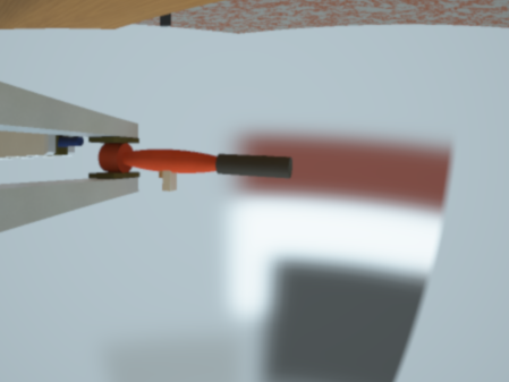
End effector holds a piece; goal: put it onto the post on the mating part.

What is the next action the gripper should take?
Swing the piece's back end 3° toward the top of the picture, pivoting on its leading end. Shift the piece 8 mm toward the top of the picture and 6 mm to the far side. Then slide it straight on.
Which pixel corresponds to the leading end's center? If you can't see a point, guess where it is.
(106, 157)
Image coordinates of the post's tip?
(80, 141)
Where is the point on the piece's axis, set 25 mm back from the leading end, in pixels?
(151, 159)
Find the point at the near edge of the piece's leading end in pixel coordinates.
(97, 157)
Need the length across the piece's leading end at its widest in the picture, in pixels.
29
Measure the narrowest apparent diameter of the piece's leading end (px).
18
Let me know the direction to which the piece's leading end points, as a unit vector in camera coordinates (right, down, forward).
[-0.95, -0.04, 0.31]
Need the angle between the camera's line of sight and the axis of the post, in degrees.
47
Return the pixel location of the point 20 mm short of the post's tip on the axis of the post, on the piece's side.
(110, 139)
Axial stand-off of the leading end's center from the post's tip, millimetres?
22 mm
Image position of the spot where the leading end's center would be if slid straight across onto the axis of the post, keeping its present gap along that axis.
(114, 139)
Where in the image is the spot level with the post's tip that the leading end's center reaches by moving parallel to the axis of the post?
(72, 157)
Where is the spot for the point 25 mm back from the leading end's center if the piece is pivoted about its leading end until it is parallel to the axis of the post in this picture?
(152, 156)
